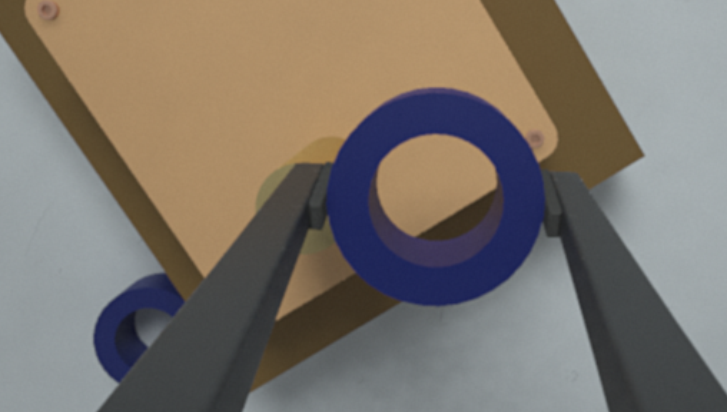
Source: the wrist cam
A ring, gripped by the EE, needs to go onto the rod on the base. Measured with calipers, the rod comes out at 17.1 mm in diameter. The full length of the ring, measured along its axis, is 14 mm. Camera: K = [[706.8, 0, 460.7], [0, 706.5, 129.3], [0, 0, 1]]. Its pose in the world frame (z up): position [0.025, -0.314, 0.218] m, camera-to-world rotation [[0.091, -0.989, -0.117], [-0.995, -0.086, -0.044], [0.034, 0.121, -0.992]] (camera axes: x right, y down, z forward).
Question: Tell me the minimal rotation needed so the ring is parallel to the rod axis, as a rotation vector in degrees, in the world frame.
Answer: [0, 0, 0]

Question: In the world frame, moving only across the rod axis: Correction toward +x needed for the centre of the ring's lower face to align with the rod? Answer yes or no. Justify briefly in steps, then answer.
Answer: Move to the right ≈ -24.5 mm, along [0.09, -1.00, 0.00]
Move toward the bottom of the picture ≈ 6.2 mm, along [-1.00, -0.09, 0.00]
x: -24.5 × 0.09 + 6.2 × -1.0 = -8.4 mm
So: No

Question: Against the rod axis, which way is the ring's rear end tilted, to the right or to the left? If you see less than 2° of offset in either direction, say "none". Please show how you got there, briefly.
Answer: Leading end at (436, 183)
10 mm back along its center line: (436, 195)
If it were straight, that would be at (436, 195)
The difference has a component of 0.4 px to the left
At about 6.38 px/mm, that's 0.4 / 6.38 = 0.1 mm
Its rear end leans asin(0.1 / 10) = 1° that way, so its leading end points to the right
So: none

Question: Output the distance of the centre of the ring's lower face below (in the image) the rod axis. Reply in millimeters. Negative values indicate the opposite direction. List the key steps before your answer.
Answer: Leading end at (436, 183), rod at (302, 208)
Gap along the axis ≈ 8.0 mm
Pushed straight on, it lands at (436, 174)
Its miss has a component of 33.4 px toward the top of the picture
Scale that way ≈ 5.39 px/mm
Offset = 33.4 / 5.39 = 6.2 mm
So: -6.2

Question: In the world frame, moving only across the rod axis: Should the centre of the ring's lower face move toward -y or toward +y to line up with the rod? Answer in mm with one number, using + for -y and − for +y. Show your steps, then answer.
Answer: Move to the right ≈ -24.5 mm, along [0.09, -1.00, 0.00]
Move toward the bottom of the picture ≈ 6.2 mm, along [-1.00, -0.09, 0.00]
y: -24.5 × -1.0 + 6.2 × -0.09 = 23.9 mm
So: -23.9

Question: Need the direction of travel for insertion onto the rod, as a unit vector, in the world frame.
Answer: [0.00, 0.00, -1.00]
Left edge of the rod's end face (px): (255, 209)
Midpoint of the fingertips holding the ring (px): (437, 177)
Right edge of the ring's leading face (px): (532, 182)
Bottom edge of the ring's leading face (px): (437, 276)
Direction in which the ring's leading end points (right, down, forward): [-0.03, -0.12, 0.99]
